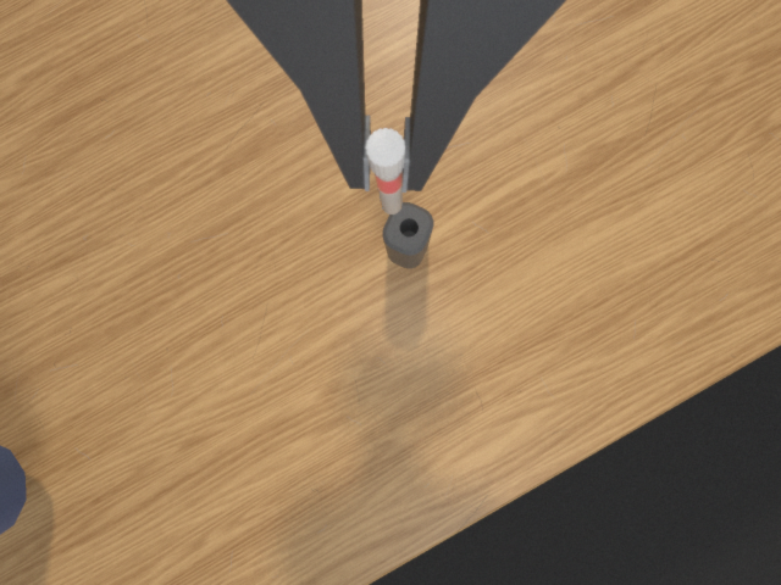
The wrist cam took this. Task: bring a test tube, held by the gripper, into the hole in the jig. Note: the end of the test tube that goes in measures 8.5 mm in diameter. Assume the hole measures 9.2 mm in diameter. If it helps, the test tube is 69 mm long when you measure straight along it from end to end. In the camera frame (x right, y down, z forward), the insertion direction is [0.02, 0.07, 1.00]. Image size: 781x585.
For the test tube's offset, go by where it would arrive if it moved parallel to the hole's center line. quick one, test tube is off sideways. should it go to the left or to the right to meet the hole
to the right
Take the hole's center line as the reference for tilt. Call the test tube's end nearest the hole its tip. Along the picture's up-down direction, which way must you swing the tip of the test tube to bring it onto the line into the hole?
Downward
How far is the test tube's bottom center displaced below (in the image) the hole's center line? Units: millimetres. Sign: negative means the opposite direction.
-2
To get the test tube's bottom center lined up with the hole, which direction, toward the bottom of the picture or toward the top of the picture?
Down
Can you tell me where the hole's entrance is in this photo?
(409, 227)
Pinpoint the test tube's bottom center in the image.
(391, 204)
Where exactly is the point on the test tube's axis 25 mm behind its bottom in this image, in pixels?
(390, 189)
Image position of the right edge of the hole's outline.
(418, 227)
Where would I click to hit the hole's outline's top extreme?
(409, 218)
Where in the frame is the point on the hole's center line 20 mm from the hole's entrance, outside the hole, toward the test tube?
(409, 218)
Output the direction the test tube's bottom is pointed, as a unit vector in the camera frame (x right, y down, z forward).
[0.01, 0.04, 1.00]
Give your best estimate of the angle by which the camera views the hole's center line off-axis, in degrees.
11.8
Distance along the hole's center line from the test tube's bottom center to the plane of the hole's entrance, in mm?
Hard to tell when looking along the axis: about 18 to 42 mm. A look from the side would settle it.
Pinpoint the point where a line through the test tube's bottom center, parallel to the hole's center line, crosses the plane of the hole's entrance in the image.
(394, 223)
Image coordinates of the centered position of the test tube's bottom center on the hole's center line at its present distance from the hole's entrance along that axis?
(409, 209)
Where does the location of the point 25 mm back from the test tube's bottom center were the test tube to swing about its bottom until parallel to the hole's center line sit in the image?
(389, 187)
